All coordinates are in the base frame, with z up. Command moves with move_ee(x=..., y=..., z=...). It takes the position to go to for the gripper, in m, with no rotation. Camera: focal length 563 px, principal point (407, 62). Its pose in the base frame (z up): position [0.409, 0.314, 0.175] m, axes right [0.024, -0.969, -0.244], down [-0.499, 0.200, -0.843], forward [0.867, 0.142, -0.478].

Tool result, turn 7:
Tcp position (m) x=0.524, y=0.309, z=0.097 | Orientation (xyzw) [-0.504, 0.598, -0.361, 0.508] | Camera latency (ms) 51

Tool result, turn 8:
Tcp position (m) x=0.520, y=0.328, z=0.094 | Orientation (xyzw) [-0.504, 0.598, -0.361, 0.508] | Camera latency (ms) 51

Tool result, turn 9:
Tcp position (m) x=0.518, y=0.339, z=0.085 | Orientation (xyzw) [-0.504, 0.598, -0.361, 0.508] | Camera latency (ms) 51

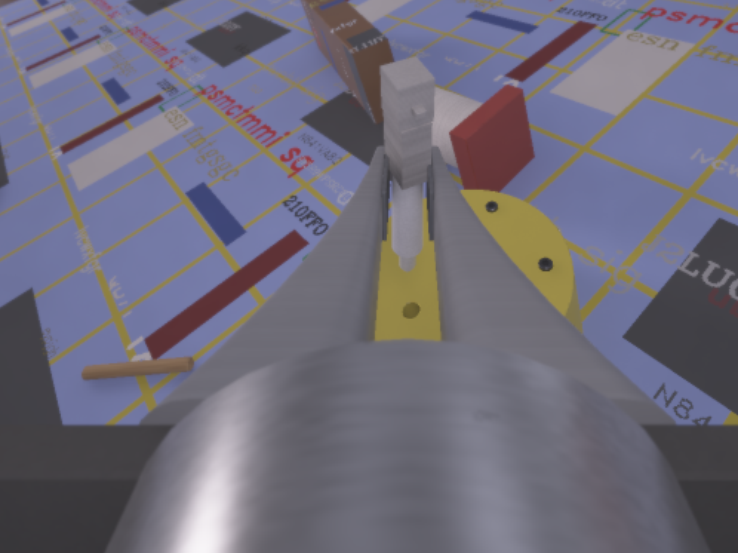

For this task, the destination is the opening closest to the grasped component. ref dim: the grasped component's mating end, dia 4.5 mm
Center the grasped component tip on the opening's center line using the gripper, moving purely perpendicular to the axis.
move_ee(x=0.516, y=0.342, z=0.085)
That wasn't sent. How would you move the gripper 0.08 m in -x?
move_ee(x=0.438, y=0.339, z=0.085)
